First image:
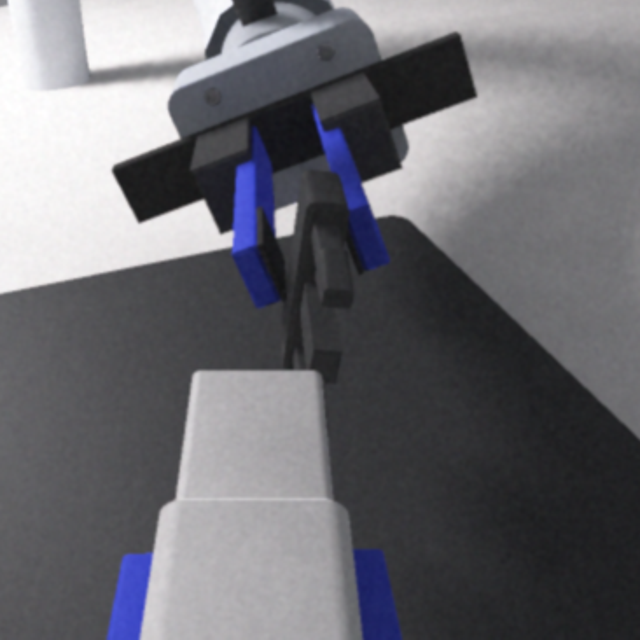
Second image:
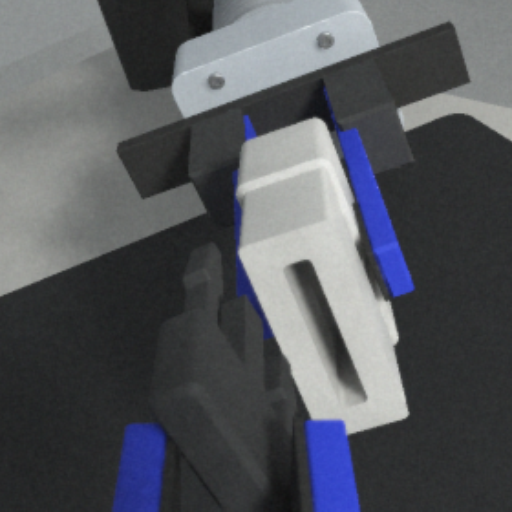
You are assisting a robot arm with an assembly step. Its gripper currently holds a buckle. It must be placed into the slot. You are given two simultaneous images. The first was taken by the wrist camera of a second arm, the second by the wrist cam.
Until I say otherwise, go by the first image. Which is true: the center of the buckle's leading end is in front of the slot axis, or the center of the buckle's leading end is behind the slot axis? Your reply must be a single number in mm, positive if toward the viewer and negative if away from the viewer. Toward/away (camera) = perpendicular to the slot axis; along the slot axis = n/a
14.8
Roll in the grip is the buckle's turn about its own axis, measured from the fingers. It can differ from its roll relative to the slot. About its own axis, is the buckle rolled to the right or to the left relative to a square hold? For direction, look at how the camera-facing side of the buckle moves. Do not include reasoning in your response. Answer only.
right
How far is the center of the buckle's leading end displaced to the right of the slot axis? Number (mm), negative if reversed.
10.5
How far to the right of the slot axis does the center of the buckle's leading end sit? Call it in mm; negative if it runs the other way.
10.5
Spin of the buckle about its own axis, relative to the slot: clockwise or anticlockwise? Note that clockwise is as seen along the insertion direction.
anticlockwise
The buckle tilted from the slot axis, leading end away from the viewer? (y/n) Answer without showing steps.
no
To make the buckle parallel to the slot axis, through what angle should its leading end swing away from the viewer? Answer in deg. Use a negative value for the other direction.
3.0
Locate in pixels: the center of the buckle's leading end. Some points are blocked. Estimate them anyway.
(325, 369)
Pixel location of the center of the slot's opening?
(258, 483)
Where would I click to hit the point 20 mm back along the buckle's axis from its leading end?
(314, 294)
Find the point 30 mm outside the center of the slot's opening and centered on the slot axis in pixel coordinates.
(260, 349)
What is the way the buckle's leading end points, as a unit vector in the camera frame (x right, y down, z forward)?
[0.02, 0.46, -0.89]
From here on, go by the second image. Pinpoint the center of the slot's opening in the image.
(326, 336)
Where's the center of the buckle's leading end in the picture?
(242, 311)
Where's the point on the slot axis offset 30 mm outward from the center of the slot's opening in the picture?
(340, 475)
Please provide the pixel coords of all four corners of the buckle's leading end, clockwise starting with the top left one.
(189, 251), (213, 241), (291, 366), (269, 375)
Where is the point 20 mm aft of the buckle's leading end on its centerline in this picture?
(241, 405)
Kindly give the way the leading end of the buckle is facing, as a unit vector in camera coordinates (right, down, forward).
[-0.01, -0.35, 0.94]
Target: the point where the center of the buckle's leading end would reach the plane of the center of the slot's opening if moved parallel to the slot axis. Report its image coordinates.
(244, 283)
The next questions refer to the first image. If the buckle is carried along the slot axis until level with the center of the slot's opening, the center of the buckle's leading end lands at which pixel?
(328, 408)
